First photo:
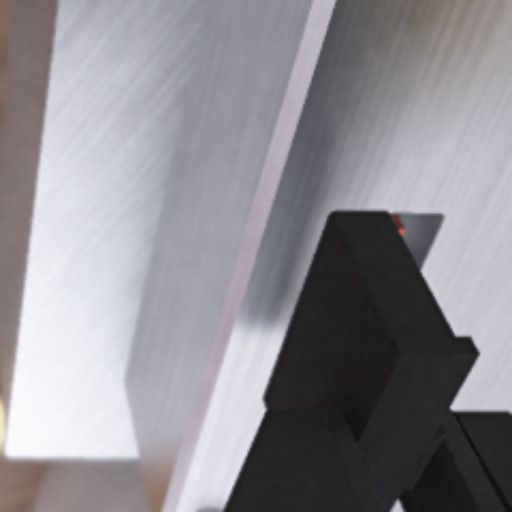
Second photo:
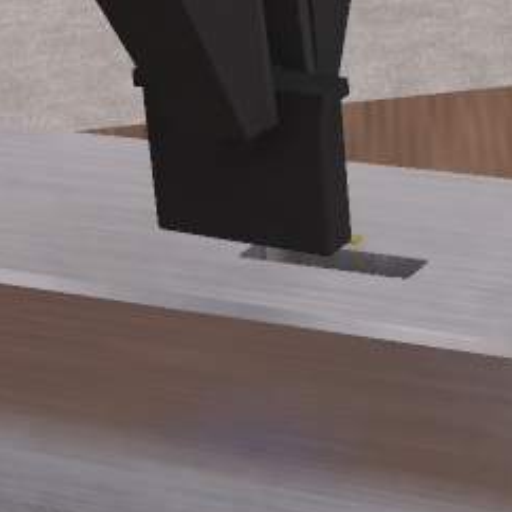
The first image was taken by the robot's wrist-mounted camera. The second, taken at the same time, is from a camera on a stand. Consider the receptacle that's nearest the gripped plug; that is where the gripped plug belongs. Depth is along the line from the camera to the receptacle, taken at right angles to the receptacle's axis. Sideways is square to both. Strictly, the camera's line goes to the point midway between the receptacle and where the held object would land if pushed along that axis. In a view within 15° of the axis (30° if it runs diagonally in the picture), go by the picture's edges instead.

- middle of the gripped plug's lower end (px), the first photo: (319, 312)
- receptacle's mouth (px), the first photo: (374, 312)
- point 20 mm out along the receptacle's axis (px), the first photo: (441, 444)
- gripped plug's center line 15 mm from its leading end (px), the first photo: (364, 422)
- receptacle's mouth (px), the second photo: (332, 258)
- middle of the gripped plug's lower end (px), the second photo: (254, 234)
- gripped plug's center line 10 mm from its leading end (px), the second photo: (246, 156)
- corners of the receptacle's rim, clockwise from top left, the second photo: (236, 256), (261, 238), (430, 260), (407, 279)
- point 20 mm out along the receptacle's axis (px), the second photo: (312, 102)
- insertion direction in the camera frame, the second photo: [0.10, 0.87, 0.47]
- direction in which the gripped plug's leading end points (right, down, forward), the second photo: [0.06, 0.87, 0.49]
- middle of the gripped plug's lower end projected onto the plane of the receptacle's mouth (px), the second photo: (261, 283)
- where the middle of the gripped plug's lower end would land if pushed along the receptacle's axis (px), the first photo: (302, 274)
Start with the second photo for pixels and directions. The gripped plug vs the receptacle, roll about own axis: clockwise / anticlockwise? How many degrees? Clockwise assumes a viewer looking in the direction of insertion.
1° anticlockwise
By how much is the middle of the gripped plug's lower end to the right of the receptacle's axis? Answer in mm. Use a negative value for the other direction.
-9
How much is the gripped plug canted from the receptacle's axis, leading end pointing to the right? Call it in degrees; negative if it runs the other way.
-2
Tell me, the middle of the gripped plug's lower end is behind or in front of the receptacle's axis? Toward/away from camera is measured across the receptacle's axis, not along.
in front
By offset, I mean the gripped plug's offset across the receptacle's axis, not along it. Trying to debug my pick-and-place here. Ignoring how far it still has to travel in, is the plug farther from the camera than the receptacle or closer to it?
Closer
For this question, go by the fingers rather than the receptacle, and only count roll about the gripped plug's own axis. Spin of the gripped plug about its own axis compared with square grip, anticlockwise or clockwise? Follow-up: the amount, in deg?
0°
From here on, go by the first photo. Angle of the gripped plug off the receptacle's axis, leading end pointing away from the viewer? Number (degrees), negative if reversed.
-2
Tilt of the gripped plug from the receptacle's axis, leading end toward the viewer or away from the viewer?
toward
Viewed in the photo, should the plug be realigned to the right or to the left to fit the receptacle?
Right
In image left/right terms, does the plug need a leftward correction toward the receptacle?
No
